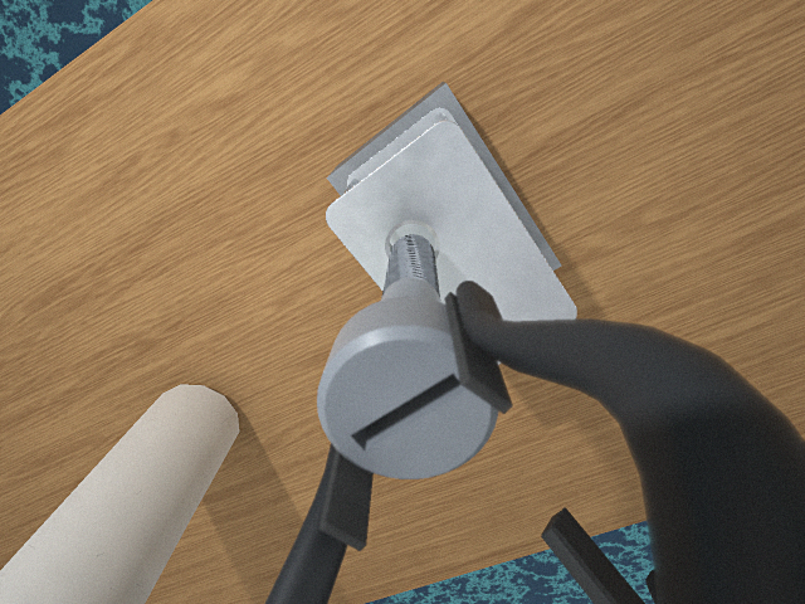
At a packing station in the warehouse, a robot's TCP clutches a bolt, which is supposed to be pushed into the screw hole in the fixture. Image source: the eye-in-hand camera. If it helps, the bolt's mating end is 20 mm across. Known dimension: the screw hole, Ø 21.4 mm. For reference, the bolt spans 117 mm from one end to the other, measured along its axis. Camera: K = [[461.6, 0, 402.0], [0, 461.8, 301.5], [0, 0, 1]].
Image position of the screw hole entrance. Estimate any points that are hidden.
(412, 246)
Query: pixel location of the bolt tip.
(412, 255)
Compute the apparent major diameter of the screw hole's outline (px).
46
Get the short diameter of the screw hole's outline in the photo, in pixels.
44
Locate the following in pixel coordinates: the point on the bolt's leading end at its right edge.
(433, 256)
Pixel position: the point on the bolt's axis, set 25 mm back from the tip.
(412, 273)
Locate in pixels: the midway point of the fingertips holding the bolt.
(409, 365)
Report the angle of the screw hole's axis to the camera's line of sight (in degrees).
19.8
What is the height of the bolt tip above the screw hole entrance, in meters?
0.0108
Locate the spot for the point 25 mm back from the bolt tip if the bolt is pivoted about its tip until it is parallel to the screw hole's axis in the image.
(411, 278)
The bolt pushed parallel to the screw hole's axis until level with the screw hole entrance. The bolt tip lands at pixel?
(412, 247)
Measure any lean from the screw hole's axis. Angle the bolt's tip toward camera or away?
toward
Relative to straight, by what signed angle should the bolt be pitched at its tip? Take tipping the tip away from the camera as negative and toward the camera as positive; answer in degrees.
+4.8°
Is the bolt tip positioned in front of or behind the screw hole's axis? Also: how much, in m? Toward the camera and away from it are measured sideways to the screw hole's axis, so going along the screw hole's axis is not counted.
0.0001 m behind
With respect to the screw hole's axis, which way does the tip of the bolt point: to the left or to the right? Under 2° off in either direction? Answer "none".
none
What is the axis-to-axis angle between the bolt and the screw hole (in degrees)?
4.8
